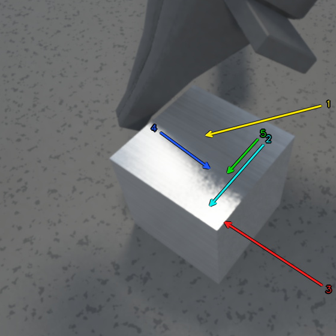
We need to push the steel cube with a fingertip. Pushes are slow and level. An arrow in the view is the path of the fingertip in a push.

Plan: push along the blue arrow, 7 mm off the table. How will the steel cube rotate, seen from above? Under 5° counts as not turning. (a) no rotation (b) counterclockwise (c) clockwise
c
